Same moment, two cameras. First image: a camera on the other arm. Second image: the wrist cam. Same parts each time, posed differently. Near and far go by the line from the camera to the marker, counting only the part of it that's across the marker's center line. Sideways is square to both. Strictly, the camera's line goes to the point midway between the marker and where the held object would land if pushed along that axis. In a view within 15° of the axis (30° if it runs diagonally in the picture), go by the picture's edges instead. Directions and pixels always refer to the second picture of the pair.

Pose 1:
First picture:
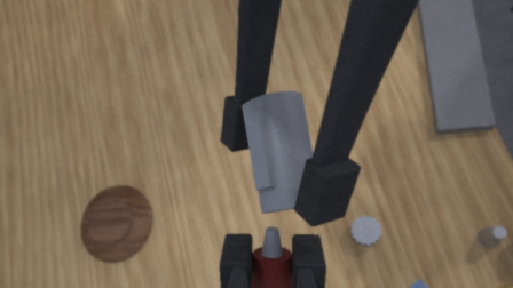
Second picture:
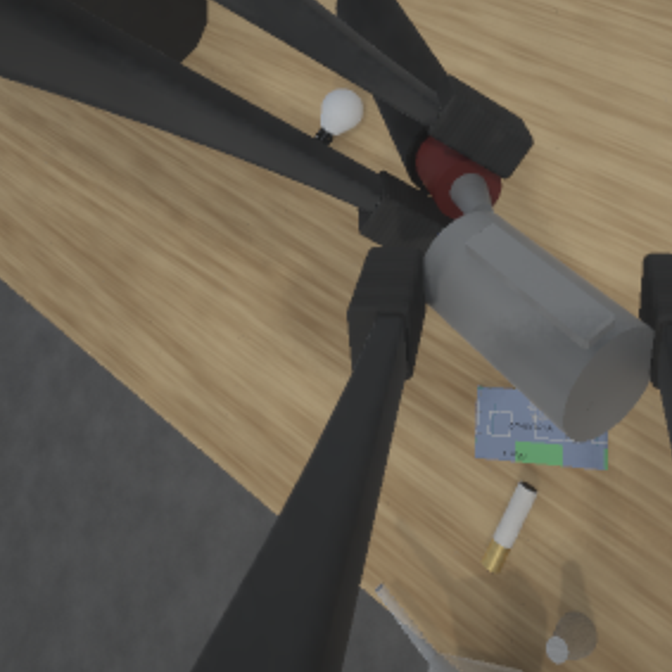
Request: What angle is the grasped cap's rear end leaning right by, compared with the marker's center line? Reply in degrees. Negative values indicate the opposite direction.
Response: 18.3

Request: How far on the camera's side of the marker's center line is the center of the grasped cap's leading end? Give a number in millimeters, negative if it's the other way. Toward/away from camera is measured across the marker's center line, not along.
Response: -1.2

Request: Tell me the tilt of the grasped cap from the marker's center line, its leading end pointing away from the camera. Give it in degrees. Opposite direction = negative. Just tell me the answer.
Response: -11.5

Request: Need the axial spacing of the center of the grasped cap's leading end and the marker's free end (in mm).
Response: 8.1 mm

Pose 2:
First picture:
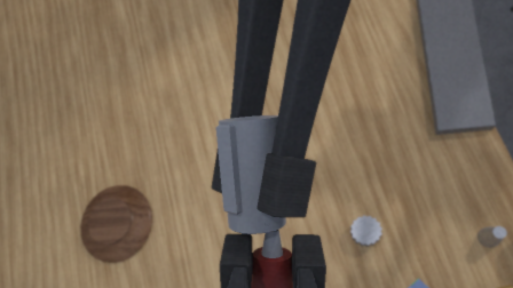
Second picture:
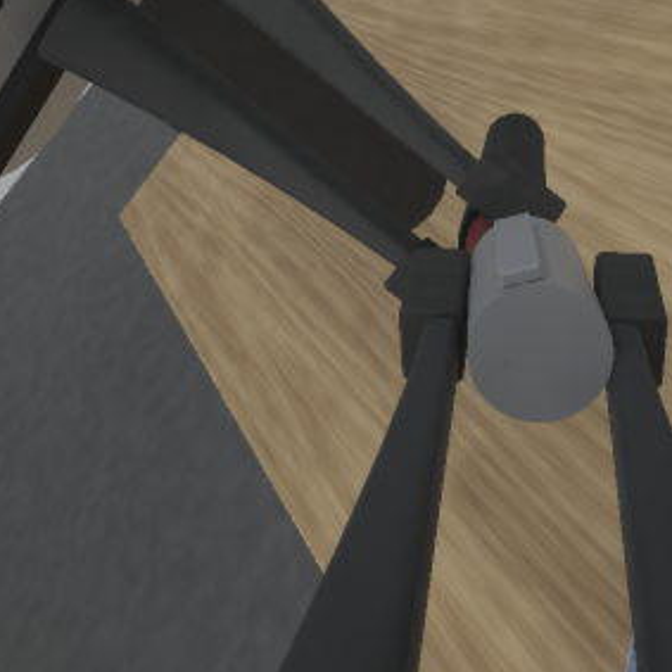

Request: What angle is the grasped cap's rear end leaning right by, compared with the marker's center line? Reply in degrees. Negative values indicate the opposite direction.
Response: 3.5

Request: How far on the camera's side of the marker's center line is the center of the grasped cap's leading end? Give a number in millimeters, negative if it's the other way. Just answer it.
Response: 3.1

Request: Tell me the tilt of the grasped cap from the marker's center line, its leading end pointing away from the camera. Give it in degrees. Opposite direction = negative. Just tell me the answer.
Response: 2.2

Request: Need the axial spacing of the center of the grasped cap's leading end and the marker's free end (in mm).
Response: 0.9 mm

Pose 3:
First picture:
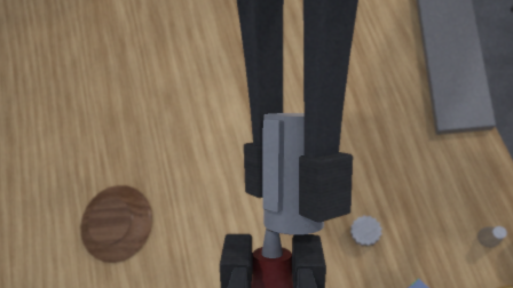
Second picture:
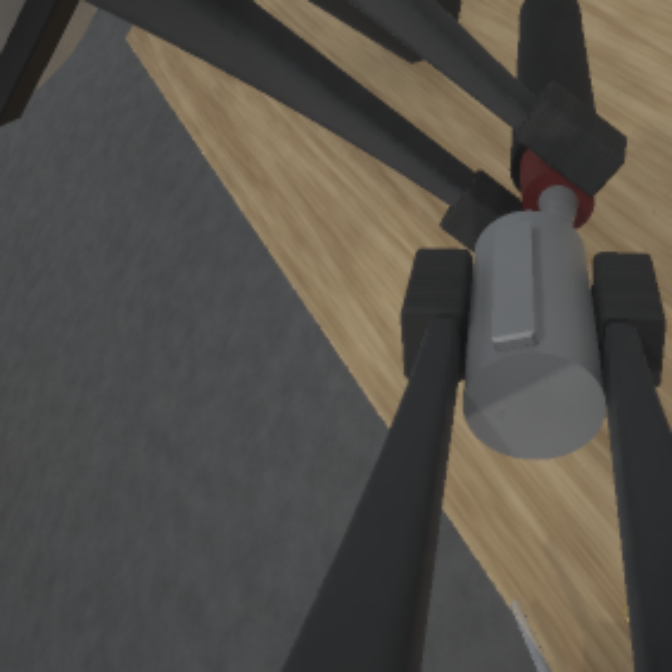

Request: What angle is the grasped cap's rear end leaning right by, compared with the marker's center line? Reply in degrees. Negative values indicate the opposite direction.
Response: 1.4

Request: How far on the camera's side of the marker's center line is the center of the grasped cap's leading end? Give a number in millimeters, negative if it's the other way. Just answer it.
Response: -4.8

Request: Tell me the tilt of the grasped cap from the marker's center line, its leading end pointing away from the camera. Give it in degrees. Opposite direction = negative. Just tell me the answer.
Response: -1.6

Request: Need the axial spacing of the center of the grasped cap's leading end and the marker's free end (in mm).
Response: 2.1 mm

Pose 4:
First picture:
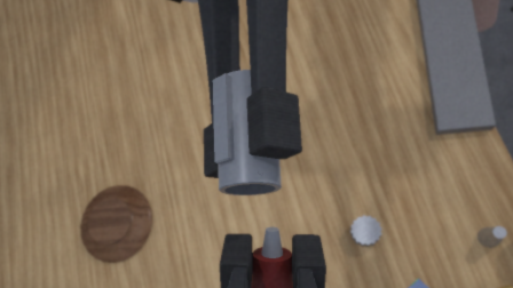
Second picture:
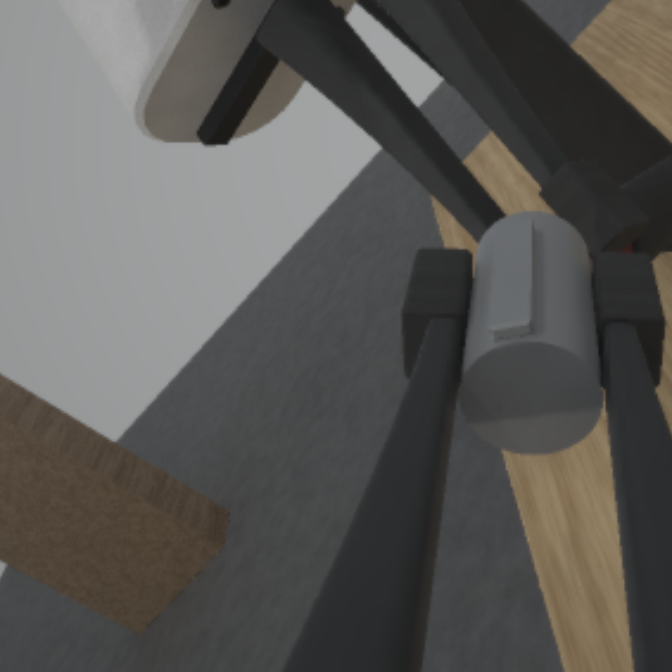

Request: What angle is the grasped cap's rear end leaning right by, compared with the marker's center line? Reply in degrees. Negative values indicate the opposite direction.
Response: 22.8

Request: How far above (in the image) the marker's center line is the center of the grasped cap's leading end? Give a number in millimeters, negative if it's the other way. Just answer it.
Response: 8.8

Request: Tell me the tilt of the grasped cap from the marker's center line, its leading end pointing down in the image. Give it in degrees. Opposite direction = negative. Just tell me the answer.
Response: -14.3

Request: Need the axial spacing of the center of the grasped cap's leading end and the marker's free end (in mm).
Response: 15.5 mm

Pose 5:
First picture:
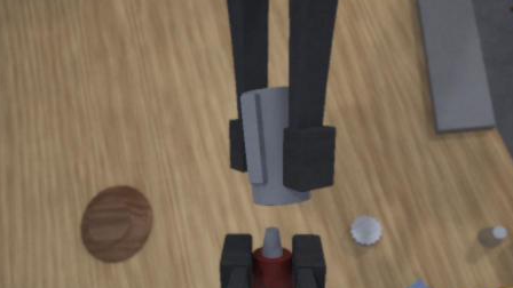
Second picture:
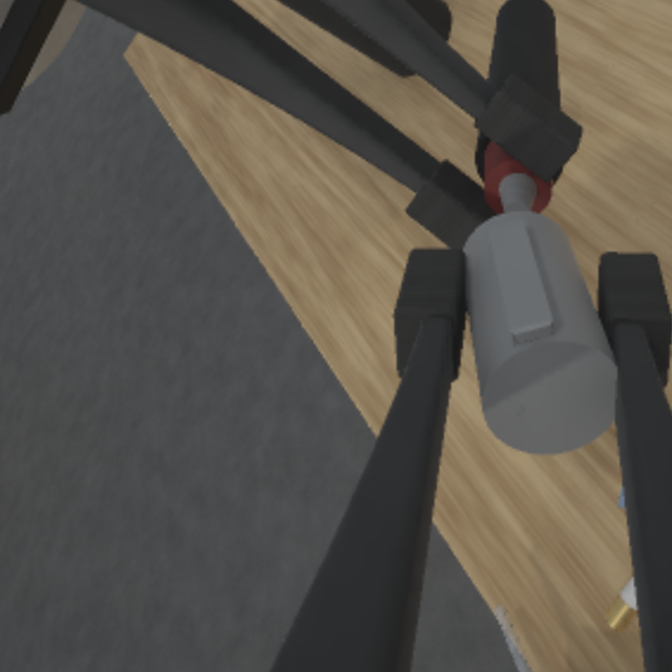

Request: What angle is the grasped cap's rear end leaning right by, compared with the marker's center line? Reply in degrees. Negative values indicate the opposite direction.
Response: 9.4

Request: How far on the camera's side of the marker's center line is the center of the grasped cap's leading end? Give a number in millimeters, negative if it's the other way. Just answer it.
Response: -4.2

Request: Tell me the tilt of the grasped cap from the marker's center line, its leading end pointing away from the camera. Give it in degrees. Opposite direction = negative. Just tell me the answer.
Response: 0.1

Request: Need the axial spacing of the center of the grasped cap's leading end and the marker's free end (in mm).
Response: 9.7 mm

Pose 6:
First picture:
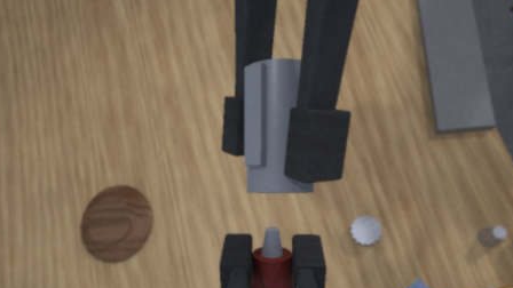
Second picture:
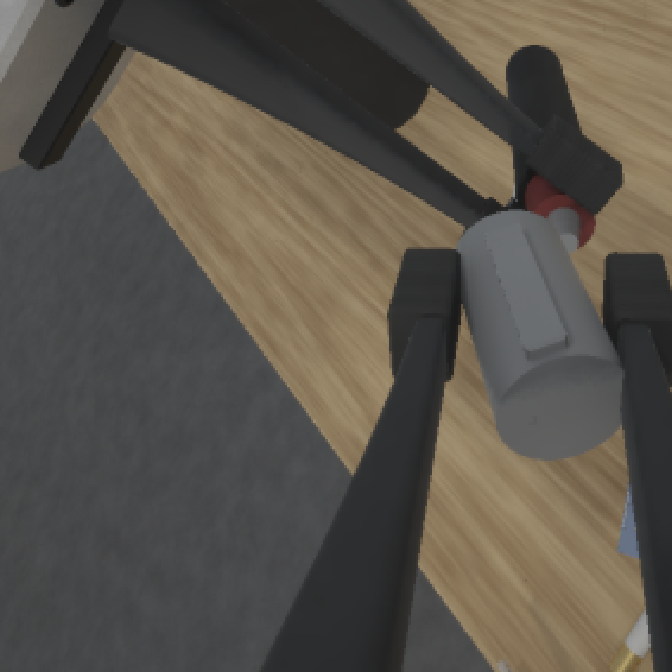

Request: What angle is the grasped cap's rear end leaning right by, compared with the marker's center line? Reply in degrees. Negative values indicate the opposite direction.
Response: 10.4

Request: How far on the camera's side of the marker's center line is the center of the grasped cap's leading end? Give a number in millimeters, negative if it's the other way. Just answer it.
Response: 7.7

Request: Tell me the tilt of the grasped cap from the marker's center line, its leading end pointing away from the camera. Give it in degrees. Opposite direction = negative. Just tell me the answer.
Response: -10.0

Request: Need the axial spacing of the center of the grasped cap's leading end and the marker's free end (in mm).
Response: 17.1 mm
